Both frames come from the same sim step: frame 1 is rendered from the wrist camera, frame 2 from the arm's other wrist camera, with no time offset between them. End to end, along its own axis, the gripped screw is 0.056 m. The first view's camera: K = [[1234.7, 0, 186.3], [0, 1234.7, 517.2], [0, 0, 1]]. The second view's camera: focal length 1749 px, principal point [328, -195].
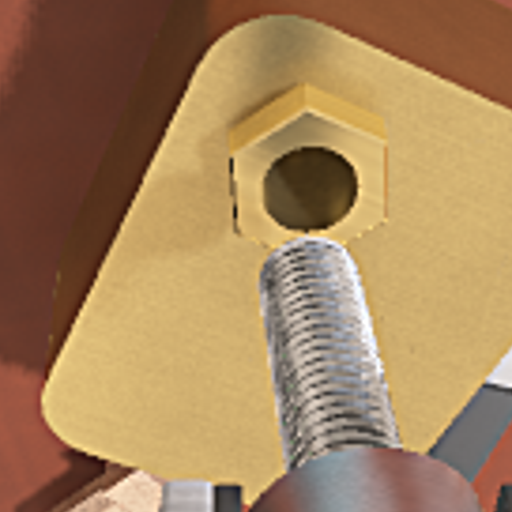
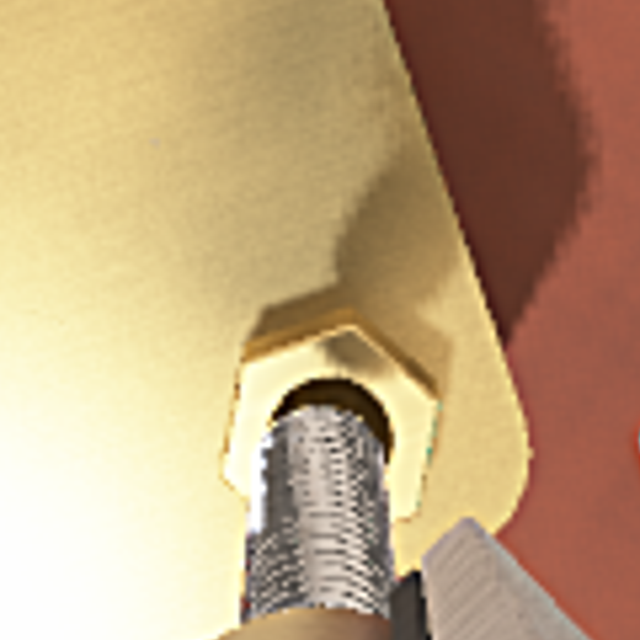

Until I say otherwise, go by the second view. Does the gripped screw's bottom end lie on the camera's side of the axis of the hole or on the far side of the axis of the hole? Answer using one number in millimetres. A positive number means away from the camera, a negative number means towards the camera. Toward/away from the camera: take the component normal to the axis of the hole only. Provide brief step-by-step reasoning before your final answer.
The second view: tip at [318, 469], hole at [329, 440]
The first view: tip at [307, 277], hole at [309, 190]
Let g be the gap along the axis, d the offset away from the second view's camera, and s the offset to the right in the second view
s ≈ -1.0 mm
In the second view it looks 2.4 mm out along the axis: 0.33 g + 0.94 d + 0.01 s = 2.4
In the first view it looks 9.8 mm out along the axis: 0.53 g - 0.5 d - 0.68 s = 9.8
Solving: g = 14.7 mm, d = -2.6 mm
So: -2.6

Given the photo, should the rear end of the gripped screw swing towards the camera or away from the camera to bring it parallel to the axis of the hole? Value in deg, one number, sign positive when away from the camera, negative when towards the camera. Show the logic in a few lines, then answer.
If it were straight, the gripped screw would be seen about 20° from end-on
It's seen about 24° from end-on
Its rear end leans 24 - 20 = 4° away from the camera, so its tip points towards the camera
So: -4
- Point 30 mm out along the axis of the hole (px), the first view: [328, 339]
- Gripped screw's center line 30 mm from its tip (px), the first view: [339, 439]
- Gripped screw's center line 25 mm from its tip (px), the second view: [319, 619]
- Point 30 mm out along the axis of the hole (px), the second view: [330, 576]
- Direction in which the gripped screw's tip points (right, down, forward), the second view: [-0.01, -0.06, 1.00]
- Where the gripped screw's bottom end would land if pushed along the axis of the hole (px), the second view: [319, 412]
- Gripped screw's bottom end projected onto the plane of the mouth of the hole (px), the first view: [299, 208]

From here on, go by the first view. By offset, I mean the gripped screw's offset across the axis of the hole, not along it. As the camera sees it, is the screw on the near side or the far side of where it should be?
the far side

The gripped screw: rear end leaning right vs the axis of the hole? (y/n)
Yes

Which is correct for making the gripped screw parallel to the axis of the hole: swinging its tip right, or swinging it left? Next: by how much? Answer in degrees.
Right, 3 degrees
